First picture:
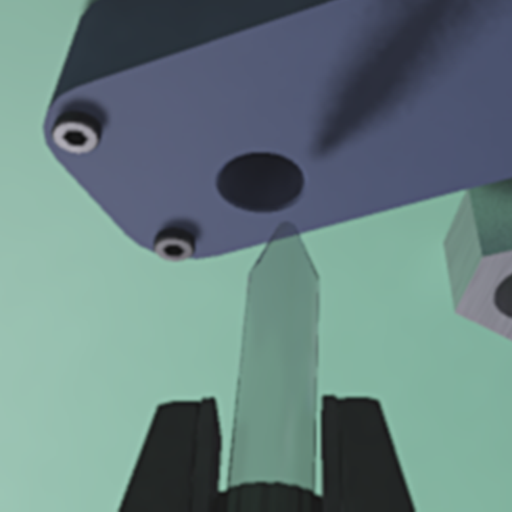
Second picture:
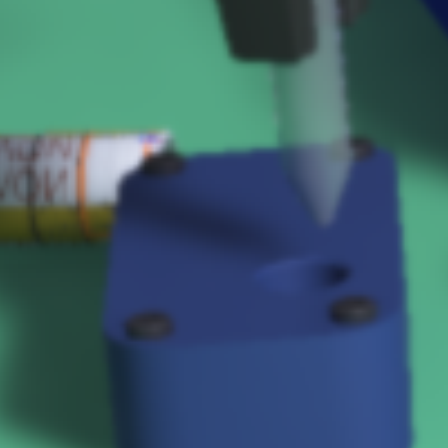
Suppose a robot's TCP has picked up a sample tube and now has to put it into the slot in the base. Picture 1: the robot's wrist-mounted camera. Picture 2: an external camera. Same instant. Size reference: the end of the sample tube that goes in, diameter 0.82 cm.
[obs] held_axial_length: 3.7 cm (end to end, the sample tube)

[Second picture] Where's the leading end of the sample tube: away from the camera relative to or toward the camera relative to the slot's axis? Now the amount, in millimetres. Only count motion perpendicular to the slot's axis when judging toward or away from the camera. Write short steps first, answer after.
The second picture: leading end at [322, 222], slot at [302, 275]
The first picture: leading end at [287, 226], slot at [261, 183]
Let g be the gap along the axis, d the offset away from the second picture's camera, and s the offset to the right in the second picture
s ≈ 2.8 mm
In the second picture it looks 5.9 mm out along the axis: 0.94 g + 0.33 d = 5.9
In the first picture it looks 3.3 mm across the axis (right is positive): 0.88 d + 0.48 s = 3.3
Solving: g = 5.5 mm, d = 2.2 mm
Final answer: away, 2.2 mm
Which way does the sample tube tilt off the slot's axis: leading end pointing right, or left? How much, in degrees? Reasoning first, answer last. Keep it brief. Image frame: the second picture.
Leading end at [322, 222]
20 mm back along its center line: [306, 59]
If it were straight, that would be at [307, 57]
The difference has a component of 1.5 px left
At about 8.73 px/mm, that's 1.5 / 8.73 = 0.2 mm
Its rear end leans asin(0.2 / 20) = 1° that way, so its leading end points right
Final answer: right, 1°
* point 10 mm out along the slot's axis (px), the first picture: [258, 250]
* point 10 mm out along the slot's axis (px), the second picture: [295, 193]
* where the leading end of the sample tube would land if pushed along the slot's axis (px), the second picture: [326, 266]
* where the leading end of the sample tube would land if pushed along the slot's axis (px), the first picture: [287, 191]
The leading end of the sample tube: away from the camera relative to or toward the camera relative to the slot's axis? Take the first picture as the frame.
away
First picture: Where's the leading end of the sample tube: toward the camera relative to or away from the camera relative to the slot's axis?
away
